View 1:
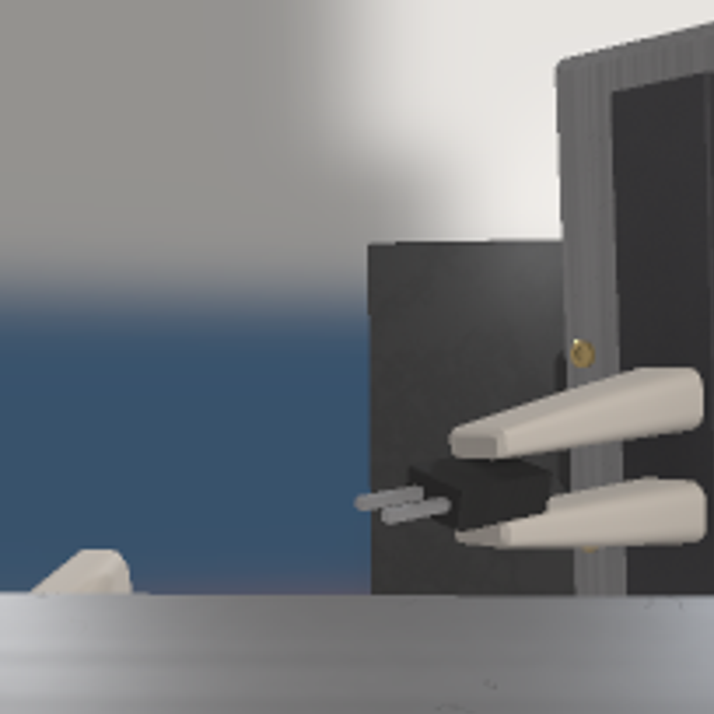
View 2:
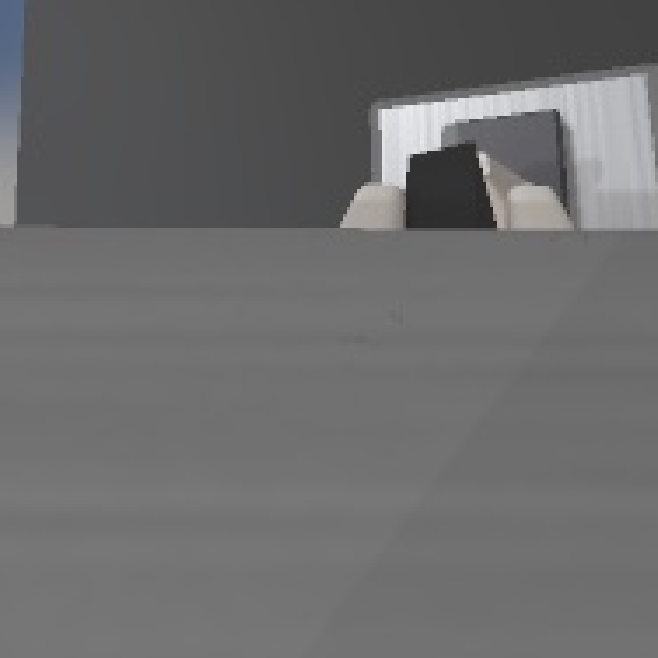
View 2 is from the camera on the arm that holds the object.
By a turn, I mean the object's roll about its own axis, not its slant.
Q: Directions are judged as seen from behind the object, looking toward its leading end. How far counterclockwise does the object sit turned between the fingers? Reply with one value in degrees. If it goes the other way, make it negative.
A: 15

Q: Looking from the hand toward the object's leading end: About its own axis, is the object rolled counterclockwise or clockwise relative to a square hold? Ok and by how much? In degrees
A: 15° counterclockwise
